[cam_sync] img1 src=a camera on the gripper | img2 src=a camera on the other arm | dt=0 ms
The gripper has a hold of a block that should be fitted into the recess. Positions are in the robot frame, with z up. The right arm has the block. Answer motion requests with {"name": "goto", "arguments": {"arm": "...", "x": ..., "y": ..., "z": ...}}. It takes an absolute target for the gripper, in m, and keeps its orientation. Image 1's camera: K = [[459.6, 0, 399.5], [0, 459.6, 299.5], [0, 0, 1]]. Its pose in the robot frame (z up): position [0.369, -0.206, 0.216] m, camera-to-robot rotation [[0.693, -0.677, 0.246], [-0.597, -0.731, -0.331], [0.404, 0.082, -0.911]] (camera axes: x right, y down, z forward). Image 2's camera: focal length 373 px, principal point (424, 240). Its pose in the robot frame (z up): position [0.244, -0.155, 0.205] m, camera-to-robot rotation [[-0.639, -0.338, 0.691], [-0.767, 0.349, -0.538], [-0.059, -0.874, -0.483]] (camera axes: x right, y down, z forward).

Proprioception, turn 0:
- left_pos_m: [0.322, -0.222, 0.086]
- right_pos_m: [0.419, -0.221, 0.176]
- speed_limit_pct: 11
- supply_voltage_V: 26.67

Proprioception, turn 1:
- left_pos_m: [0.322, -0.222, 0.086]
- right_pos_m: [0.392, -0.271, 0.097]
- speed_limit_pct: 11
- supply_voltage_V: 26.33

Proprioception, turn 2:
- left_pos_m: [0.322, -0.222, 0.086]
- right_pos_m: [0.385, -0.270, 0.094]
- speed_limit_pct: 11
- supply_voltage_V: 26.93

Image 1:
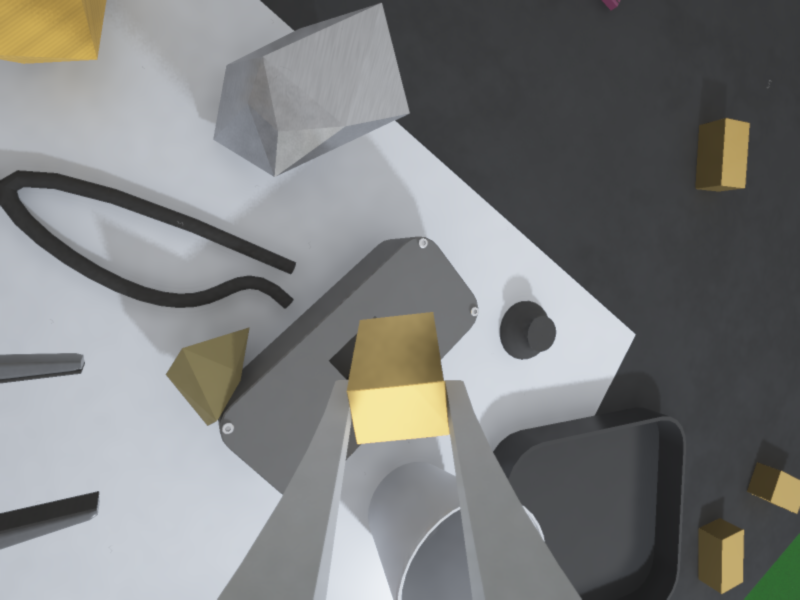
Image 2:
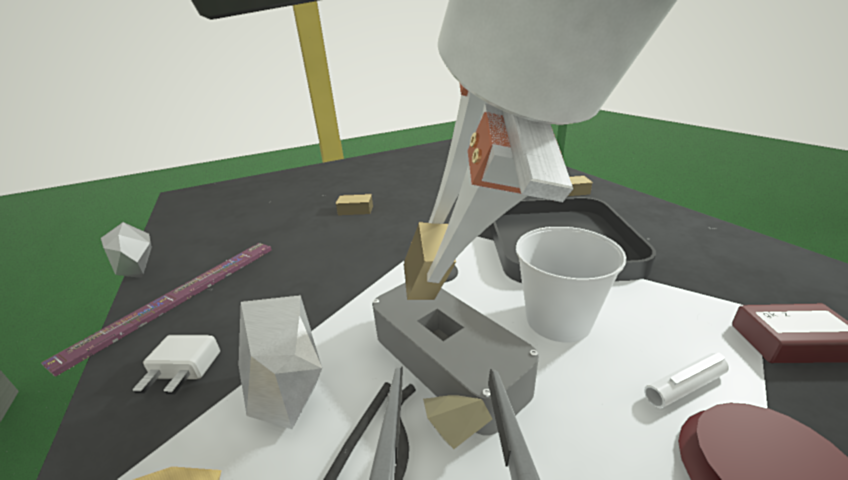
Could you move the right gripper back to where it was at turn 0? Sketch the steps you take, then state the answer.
Now at [0.385, -0.270, 0.094]
Move by [0.034, 0.049, 0.082]
x: 0.385 + 0.034 = 0.419
y: -0.270 + 0.049 = -0.221
z: 0.094 + 0.082 = 0.176
Answer: {"name": "goto", "arguments": {"arm": "right", "x": 0.419, "y": -0.221, "z": 0.176}}
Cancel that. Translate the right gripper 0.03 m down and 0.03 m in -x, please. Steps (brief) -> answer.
Now at [0.385, -0.270, 0.094]
Move by [-0.030, 0.000, -0.030]
x: 0.385 - 0.030 = 0.355
y: -0.270 + 0.000 = -0.270
z: 0.094 - 0.030 = 0.064
Answer: {"name": "goto", "arguments": {"arm": "right", "x": 0.355, "y": -0.270, "z": 0.064}}
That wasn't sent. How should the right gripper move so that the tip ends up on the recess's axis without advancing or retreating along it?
{"name": "goto", "arguments": {"arm": "right", "x": 0.377, "y": -0.280, "z": 0.094}}
